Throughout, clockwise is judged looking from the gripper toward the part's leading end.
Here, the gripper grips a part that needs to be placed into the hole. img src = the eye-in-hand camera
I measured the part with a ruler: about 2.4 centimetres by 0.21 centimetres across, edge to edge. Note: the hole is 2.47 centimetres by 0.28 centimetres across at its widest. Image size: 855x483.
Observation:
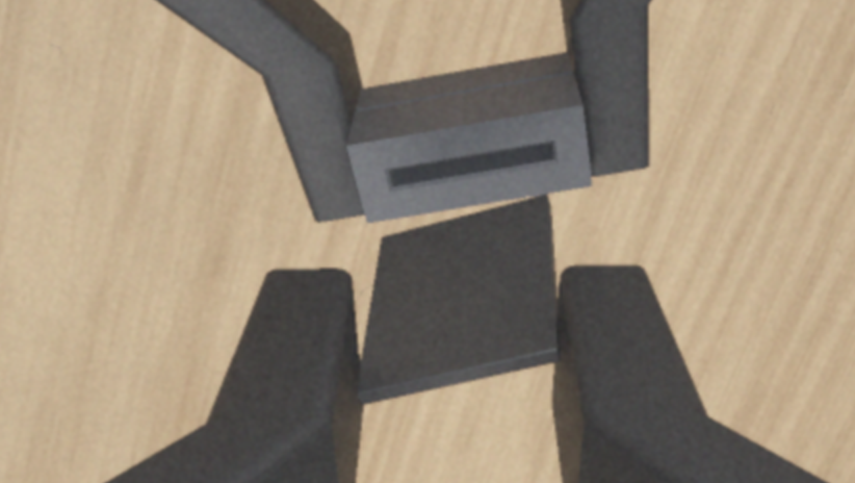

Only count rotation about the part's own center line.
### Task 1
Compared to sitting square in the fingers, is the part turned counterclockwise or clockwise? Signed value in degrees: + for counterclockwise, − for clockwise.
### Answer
18
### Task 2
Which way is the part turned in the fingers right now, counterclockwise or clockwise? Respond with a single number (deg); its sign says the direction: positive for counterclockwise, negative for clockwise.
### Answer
18
